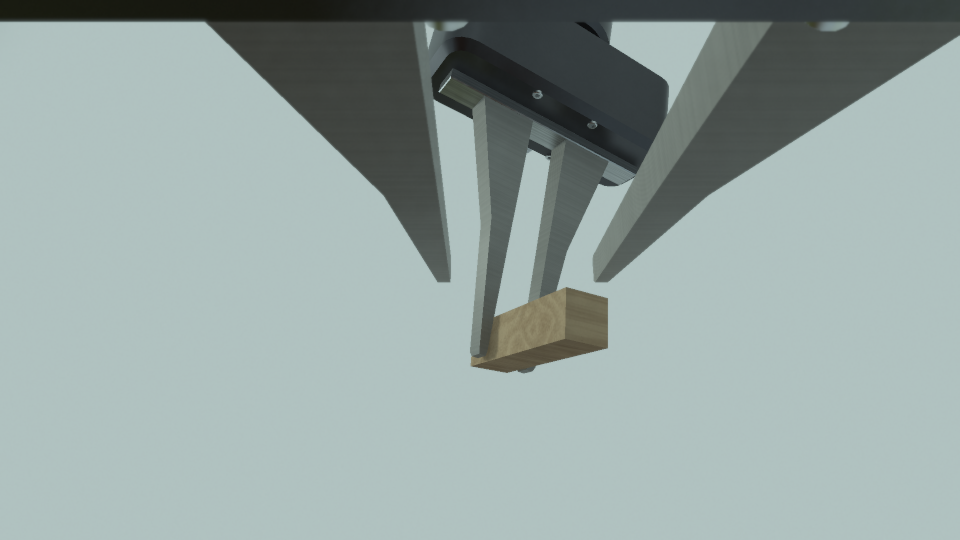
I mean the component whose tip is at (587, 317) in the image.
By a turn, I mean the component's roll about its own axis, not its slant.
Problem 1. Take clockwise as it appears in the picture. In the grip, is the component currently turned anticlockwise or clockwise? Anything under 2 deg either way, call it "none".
Anticlockwise

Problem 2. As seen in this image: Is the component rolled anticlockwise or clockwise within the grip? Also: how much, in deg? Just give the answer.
Anticlockwise, 7 deg
